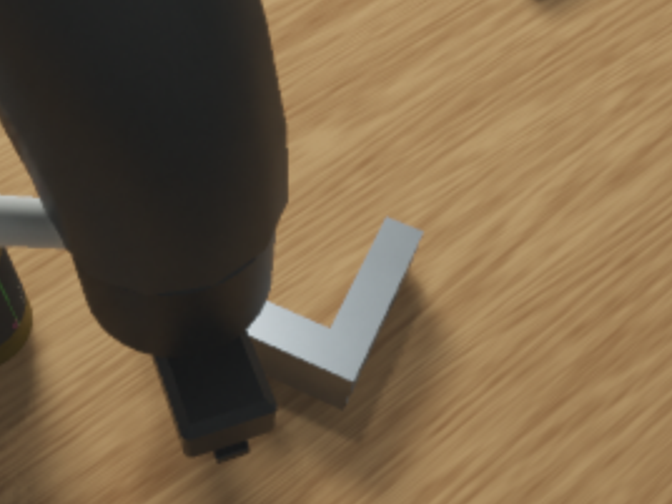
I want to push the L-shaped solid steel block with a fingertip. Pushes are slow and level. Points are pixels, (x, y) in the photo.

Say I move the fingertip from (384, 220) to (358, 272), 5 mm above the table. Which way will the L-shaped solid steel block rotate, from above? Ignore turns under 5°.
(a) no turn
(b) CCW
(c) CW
a
